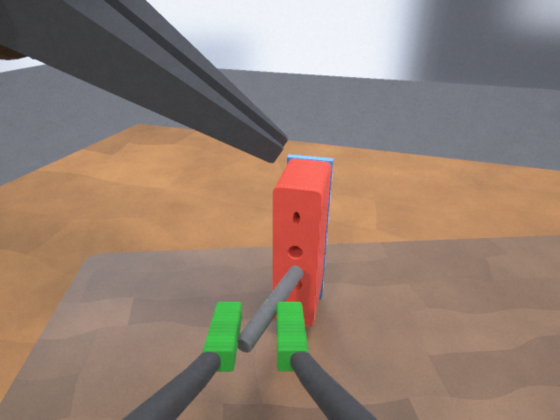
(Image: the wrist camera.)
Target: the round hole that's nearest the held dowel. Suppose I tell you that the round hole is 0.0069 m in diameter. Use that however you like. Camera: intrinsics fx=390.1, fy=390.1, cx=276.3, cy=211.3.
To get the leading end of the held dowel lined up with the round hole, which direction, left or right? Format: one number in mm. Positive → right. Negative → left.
-3.4
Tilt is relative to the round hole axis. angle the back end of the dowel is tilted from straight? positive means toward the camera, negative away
+2°
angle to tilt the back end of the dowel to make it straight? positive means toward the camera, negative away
-2°
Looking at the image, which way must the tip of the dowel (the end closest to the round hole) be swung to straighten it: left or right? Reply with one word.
left
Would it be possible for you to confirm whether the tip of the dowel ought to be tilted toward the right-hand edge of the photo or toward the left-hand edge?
It ought to be tilted toward the left-hand edge.
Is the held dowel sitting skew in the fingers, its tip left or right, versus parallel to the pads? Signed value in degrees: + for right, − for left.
+24
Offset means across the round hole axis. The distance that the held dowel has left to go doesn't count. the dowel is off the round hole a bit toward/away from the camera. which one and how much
away, 1.1 mm
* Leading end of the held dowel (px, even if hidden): (296, 271)
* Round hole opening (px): (295, 252)
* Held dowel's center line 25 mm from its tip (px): (274, 302)
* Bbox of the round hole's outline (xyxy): [288, 246, 302, 258]
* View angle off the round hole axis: 36°
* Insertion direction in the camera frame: [0.23, -0.47, 0.85]
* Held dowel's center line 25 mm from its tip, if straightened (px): (285, 309)
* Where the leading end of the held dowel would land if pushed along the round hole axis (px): (301, 256)
